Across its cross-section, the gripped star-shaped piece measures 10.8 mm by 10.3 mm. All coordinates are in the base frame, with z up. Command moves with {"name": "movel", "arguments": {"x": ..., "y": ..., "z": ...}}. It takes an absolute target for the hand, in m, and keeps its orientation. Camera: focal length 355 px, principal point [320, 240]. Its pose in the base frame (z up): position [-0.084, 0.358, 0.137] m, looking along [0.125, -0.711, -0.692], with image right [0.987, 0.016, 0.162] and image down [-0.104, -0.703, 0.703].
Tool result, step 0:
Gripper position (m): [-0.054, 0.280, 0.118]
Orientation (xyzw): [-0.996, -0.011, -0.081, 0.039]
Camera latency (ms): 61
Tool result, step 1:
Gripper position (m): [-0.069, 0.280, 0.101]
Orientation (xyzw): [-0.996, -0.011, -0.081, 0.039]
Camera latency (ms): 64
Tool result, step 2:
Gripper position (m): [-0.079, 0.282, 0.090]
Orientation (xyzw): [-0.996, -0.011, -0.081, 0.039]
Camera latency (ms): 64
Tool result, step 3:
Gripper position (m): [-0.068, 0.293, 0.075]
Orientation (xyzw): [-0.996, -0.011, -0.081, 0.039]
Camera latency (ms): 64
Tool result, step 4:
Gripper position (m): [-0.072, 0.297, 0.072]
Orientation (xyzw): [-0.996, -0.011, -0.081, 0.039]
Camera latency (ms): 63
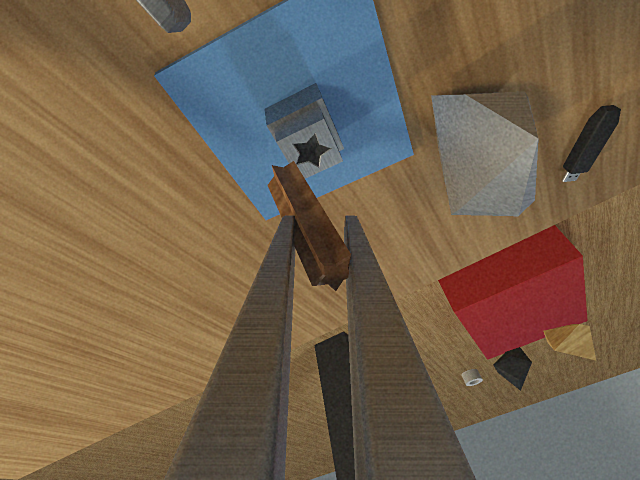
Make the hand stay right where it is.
{"name": "movel", "arguments": {"x": -0.072, "y": 0.297, "z": 0.072}}
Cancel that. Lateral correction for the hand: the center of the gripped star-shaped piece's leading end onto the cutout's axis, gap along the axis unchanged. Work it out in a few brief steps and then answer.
Now at [-0.072, 0.297, 0.072]
Move by [0.011, -0.006, 0.000]
x: -0.072 + 0.011 = -0.061
y: 0.297 - 0.006 = 0.291
z: 0.072 + 0.000 = 0.072
So: {"name": "movel", "arguments": {"x": -0.061, "y": 0.291, "z": 0.072}}
